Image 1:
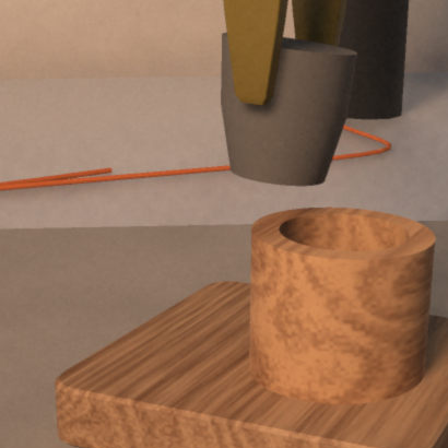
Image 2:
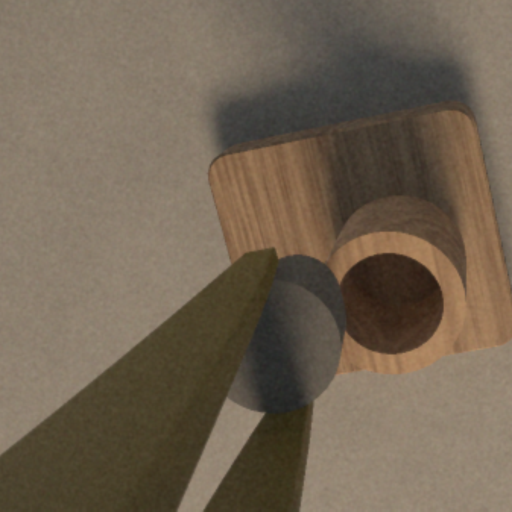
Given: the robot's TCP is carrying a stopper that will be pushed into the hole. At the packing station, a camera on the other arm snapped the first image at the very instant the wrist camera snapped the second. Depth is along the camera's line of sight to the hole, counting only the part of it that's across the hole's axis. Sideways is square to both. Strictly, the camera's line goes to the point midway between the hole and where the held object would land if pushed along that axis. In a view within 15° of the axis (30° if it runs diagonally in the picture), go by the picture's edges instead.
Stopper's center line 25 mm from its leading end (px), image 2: (276, 338)
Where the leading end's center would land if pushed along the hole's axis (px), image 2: (305, 282)
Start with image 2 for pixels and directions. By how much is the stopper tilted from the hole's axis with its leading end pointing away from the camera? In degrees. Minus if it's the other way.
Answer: 4
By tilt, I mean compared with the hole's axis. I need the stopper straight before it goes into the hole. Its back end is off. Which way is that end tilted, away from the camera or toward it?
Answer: Toward the camera.
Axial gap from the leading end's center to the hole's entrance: 8 mm
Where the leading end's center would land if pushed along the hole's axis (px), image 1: (277, 207)
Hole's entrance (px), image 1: (344, 231)
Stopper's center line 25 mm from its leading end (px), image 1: (288, 64)
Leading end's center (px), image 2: (298, 295)
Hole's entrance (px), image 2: (389, 304)
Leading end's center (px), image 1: (278, 174)
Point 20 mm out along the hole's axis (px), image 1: (349, 140)
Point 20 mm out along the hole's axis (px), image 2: (380, 341)
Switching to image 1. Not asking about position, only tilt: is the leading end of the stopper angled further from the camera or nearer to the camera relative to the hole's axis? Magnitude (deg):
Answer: Nearer, 2°
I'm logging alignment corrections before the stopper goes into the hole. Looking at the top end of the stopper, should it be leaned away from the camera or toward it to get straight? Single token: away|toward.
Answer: toward
